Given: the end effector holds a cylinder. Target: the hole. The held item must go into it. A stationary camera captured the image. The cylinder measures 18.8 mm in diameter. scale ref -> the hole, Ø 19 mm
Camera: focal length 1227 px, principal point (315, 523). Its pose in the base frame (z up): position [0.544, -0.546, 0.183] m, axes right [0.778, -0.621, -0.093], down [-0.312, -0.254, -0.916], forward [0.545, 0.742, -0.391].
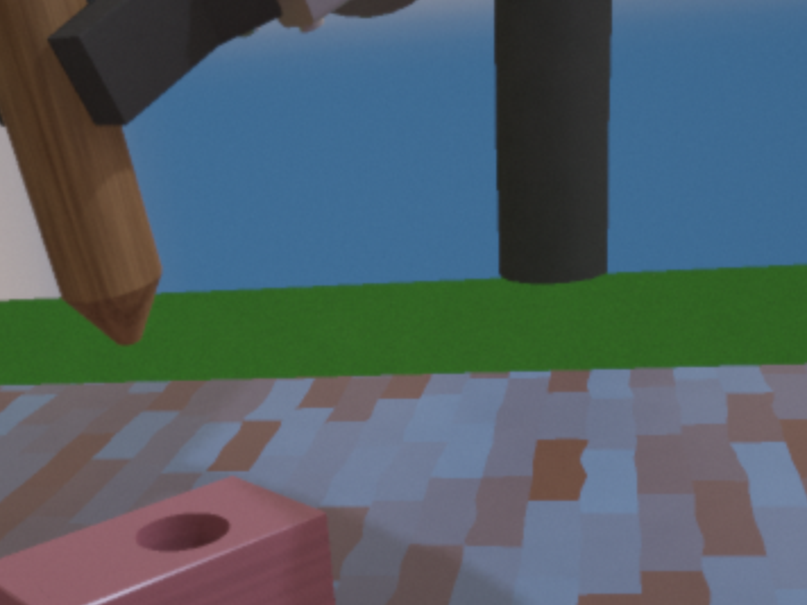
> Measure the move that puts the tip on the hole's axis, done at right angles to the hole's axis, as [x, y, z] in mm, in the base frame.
[5.5, 0.6, 0.0]

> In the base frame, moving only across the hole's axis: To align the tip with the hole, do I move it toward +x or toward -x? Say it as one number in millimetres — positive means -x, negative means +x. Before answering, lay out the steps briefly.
Move to the right ≈ 4.5 mm, along [0.87, -0.49, 0.00]
Move further from the camera ≈ 3.2 mm, along [0.49, 0.87, 0.00]
x: 4.5 × 0.87 + 3.2 × 0.49 = 5.5 mm
Answer: -5.5

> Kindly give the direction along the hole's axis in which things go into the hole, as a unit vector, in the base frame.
[0.00, 0.00, -1.00]

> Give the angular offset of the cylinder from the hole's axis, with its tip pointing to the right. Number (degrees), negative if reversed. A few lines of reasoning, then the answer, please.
Tip at (129, 341)
50 mm back along its center line: (43, 60)
If it were straight, that would be at (84, 51)
The difference has a component of 41.1 px to the left
At about 6.07 px/mm, that's 41.1 / 6.07 = 6.8 mm
Its back end leans asin(6.8 / 50) = 8° that way, so its tip points to the right
Answer: 8

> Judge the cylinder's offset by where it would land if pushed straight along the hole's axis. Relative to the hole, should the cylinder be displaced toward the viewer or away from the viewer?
Away from the viewer

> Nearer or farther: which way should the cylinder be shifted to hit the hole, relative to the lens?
Farther

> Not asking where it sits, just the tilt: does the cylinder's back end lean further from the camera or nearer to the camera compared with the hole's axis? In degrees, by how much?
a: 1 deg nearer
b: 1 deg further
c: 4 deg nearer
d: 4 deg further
c
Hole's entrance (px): (182, 531)
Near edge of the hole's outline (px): (185, 550)
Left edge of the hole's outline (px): (135, 538)
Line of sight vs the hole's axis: 67 deg
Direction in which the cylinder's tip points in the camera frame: [0.21, 0.86, 0.47]
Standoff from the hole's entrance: 40.5 mm
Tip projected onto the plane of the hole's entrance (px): (160, 541)
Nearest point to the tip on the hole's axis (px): (153, 333)
